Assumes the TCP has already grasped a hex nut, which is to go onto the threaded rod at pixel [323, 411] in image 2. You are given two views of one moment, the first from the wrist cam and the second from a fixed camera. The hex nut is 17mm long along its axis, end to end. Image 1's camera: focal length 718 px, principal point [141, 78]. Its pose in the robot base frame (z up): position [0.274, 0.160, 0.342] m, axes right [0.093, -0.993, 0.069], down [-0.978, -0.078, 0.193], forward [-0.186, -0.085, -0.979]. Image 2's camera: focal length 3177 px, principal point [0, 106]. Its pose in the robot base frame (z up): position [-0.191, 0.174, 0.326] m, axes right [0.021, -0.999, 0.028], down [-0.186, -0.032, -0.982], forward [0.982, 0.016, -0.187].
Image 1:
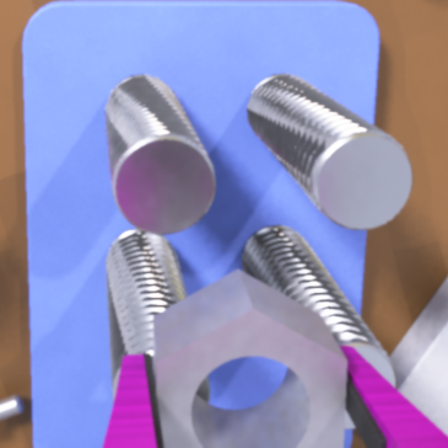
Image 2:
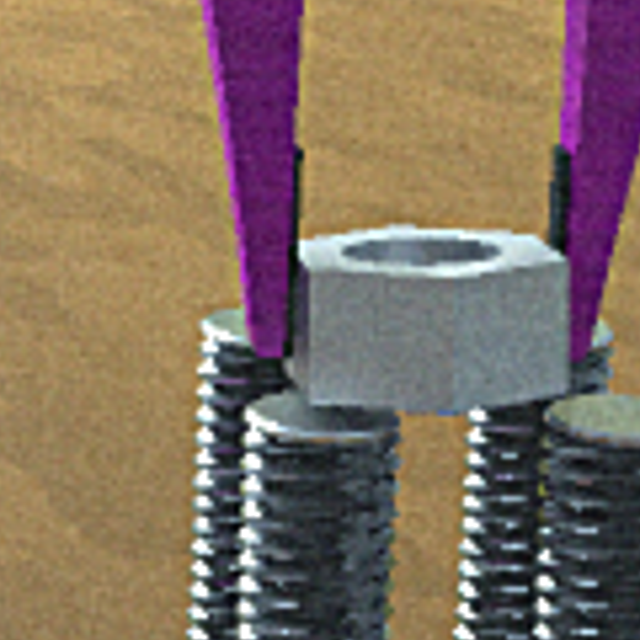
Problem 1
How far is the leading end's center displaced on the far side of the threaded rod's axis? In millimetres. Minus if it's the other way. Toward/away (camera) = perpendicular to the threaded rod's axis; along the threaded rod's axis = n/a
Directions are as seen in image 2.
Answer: 10.5
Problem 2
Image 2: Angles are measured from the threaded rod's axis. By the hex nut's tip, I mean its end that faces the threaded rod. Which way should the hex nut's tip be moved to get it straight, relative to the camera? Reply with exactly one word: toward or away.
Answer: away
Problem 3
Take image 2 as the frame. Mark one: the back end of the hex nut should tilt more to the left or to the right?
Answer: right
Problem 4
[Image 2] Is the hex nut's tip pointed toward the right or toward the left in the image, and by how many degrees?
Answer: Toward the right, 3°
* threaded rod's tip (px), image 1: [162, 395]
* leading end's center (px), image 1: [235, 360]
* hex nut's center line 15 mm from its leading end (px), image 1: [248, 405]
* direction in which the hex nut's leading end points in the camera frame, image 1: [-0.02, -0.13, 0.99]
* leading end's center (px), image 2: [423, 383]
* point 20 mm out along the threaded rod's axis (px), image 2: [331, 254]
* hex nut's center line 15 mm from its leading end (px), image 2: [422, 266]
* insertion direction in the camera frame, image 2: [-0.03, 0.98, 0.19]
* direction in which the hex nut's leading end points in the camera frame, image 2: [0.02, 0.99, 0.13]
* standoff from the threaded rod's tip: 1.5 mm
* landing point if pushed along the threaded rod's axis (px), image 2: [423, 395]
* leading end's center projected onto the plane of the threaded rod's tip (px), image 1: [234, 356]
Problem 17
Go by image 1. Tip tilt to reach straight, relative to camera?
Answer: 4° toward the camera.
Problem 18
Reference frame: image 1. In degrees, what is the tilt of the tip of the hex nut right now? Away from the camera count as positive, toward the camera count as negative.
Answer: +4°
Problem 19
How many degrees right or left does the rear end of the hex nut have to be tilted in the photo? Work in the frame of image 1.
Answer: 2° right.
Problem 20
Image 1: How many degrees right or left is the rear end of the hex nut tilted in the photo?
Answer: 2° left.
